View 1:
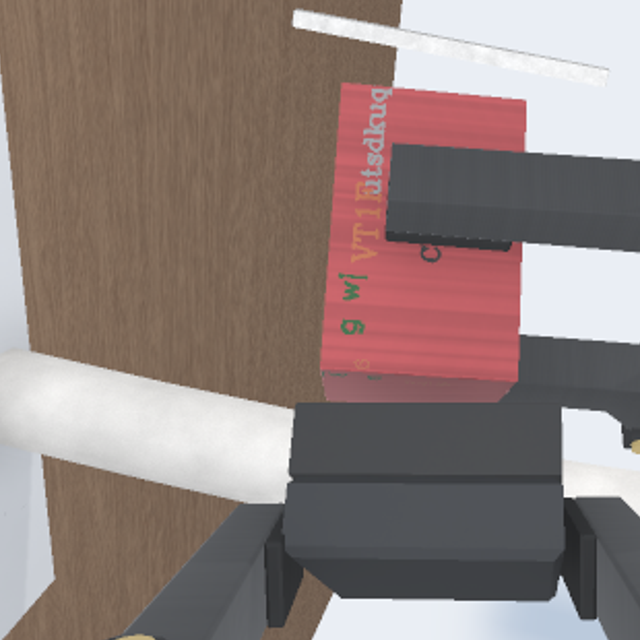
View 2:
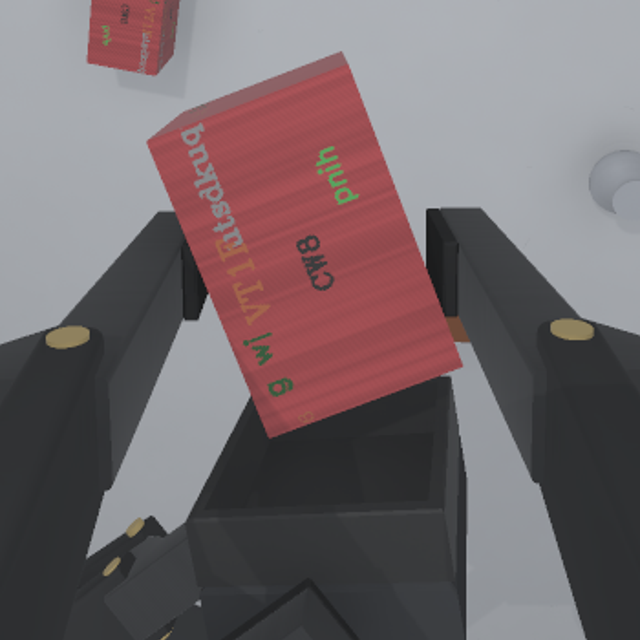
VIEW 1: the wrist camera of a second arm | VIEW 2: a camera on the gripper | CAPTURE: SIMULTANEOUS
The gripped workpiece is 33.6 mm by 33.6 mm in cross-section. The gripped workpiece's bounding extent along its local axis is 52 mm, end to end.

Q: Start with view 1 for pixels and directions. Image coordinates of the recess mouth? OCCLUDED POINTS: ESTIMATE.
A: [439, 443]
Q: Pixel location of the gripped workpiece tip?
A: [413, 392]
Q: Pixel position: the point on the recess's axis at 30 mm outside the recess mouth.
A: [444, 291]
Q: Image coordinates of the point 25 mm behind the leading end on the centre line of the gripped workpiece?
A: [420, 264]
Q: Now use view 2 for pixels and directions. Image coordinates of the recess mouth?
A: [332, 439]
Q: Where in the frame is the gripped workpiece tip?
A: [360, 357]
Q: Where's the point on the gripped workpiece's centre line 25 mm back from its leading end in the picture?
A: [311, 232]
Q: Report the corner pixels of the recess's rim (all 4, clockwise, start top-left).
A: [261, 393], [437, 381], [428, 500], [203, 509]
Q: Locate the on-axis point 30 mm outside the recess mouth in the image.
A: [304, 279]
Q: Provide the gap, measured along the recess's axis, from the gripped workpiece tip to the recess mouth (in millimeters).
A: 12.1
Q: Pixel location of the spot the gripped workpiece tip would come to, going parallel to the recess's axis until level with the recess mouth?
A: [371, 419]
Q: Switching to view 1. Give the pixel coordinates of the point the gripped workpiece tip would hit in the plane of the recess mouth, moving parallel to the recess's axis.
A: [410, 454]
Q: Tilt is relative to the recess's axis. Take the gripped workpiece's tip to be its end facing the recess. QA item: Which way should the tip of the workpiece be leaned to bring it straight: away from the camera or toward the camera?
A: The tip should be leaned 11° toward the camera.
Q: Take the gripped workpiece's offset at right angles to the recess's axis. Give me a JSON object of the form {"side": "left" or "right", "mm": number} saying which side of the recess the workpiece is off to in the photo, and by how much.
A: {"side": "left", "mm": 5.0}
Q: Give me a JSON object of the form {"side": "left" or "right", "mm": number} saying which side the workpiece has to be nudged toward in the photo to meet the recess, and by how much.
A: {"side": "right", "mm": 5.0}
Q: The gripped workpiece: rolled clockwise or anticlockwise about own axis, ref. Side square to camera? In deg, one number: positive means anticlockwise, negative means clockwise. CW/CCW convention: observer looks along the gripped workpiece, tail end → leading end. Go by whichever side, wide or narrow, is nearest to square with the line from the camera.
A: 3
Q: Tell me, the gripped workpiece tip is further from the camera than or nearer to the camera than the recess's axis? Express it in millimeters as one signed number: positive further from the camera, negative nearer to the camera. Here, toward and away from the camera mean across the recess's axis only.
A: 7.0
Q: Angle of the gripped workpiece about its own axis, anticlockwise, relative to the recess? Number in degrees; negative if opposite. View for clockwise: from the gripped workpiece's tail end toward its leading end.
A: 11
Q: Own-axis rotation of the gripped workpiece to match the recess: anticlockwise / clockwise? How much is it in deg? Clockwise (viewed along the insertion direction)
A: 11° clockwise
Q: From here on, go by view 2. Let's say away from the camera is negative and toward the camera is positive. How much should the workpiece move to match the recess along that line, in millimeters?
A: +4.1 mm
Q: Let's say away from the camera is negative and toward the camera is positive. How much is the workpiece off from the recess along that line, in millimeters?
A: -4.1 mm
